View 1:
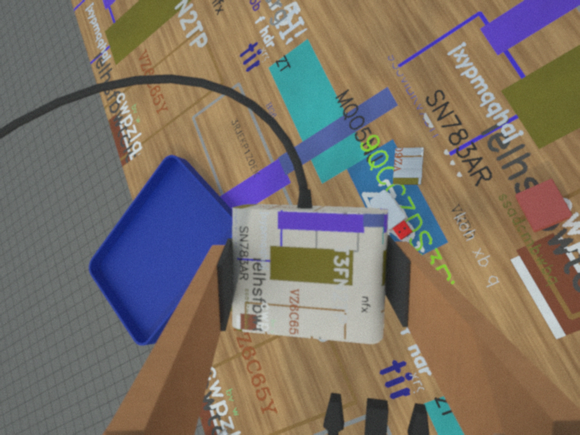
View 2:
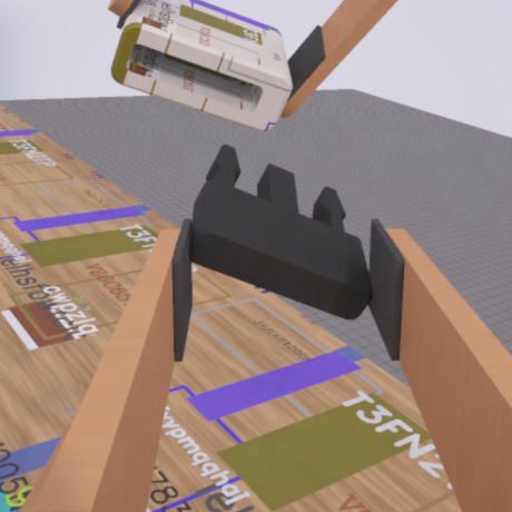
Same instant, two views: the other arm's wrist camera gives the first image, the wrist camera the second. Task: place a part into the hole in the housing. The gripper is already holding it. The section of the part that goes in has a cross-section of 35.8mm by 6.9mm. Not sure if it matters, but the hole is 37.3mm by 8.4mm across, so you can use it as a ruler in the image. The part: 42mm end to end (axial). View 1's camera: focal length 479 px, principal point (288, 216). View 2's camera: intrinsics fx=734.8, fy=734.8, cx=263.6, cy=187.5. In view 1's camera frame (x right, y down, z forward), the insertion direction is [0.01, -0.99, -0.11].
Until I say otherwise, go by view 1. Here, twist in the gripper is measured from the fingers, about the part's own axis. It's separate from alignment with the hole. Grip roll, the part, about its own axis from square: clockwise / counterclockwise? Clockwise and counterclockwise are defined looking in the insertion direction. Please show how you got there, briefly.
Across its leading end, its midline runs from (330, 397) to (426, 409)
Square in the fingers, that would run from (335, 388) to (424, 418)
So it's rolled about 25° clockwise
Final answer: Clockwise
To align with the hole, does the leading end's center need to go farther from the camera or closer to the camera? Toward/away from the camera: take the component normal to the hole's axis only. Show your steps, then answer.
View 1: leading end at (377, 402), hole at (302, 328)
View 2: leading end at (275, 178), hole at (195, 79)
Let g be the gap along the axis, d the offset away from view 1's camera, and s the offset to the right in view 1
s ≈ 25.5 mm
In view 1 it looks 24.1 mm out along the axis: 0.94 g - 0.33 d + 0.03 s = 24.1
In view 2 it looks 23.2 mm out along the axis: 0.39 g + 0.86 d + 0.35 s = 23.2
Solving: g = 26.4 mm, d = 4.6 mm
Final answer: Closer
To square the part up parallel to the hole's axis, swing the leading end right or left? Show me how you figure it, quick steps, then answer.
Leading end at (377, 402)
10 mm back along its center line: (375, 430)
If it were straight, that would be at (376, 430)
The difference has a component of 1.1 px left
At about 2.97 px/mm, that's 1.1 / 2.97 = 0.4 mm
Its back end leans asin(0.4 / 10) = 2° that way, so its leading end points right
Final answer: Left
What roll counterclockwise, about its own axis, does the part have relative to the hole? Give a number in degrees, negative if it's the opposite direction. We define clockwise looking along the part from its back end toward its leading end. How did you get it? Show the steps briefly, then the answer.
Across its leading end, its midline runs from (330, 397) to (426, 409)
Matched to the hole, that would run from (330, 395) to (426, 410)
So it's rolled about 4° clockwise
Final answer: -4
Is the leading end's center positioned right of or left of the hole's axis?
Right
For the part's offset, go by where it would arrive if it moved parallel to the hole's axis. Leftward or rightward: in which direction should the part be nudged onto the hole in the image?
Leftward
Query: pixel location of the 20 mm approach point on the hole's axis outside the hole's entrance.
(301, 386)
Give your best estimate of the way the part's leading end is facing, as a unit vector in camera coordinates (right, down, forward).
[0.05, -0.99, -0.11]
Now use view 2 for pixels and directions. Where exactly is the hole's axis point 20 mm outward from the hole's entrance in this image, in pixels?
(193, 110)
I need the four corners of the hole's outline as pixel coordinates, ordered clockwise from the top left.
(134, 42), (264, 87), (253, 113), (125, 69)
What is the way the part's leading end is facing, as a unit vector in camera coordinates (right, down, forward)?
[-0.02, -0.50, 0.87]
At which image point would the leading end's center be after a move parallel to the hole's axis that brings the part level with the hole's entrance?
(269, 131)
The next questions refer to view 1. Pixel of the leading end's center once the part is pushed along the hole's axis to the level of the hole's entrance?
(380, 327)
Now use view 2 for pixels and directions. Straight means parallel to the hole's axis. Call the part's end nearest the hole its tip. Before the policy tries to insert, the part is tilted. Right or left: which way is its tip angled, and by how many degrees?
Right, 2 degrees
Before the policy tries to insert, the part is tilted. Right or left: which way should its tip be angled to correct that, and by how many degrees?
Left, 2 degrees
